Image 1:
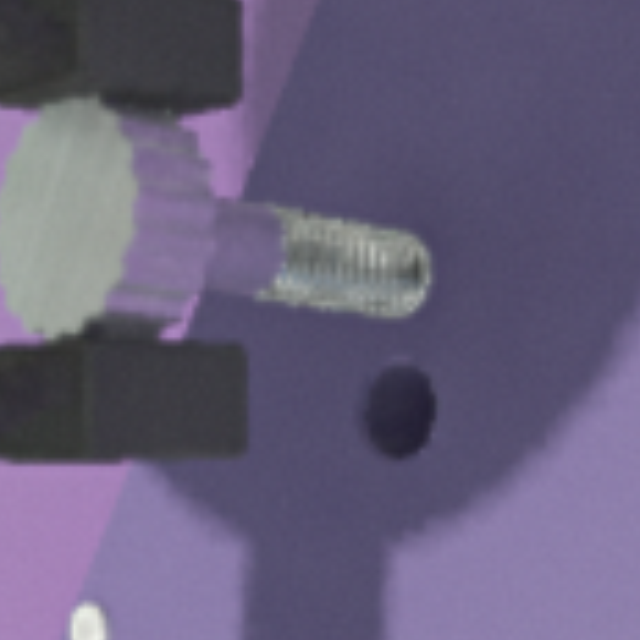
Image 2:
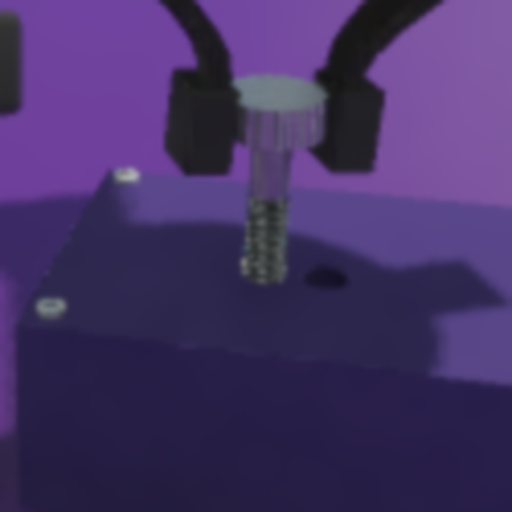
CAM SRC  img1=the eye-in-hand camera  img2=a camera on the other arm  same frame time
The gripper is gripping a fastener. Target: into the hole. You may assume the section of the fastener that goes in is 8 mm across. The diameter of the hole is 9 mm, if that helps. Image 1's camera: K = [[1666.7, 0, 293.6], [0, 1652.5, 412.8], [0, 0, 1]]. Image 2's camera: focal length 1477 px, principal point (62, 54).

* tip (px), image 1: (400, 275)
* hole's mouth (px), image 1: (395, 409)
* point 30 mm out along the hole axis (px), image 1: (141, 377)
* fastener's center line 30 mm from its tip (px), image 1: (141, 230)
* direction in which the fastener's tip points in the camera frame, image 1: [0.73, 0.07, 0.68]
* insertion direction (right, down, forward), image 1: [0.72, 0.09, 0.69]
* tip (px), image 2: (263, 275)
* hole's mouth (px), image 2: (325, 276)
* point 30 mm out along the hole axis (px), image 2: (332, 132)
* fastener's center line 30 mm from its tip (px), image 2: (272, 131)
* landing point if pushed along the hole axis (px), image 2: (263, 282)
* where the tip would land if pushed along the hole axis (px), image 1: (410, 277)
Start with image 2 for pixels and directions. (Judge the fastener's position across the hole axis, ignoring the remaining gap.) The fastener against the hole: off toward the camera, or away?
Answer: toward the camera
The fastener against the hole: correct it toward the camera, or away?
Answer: away
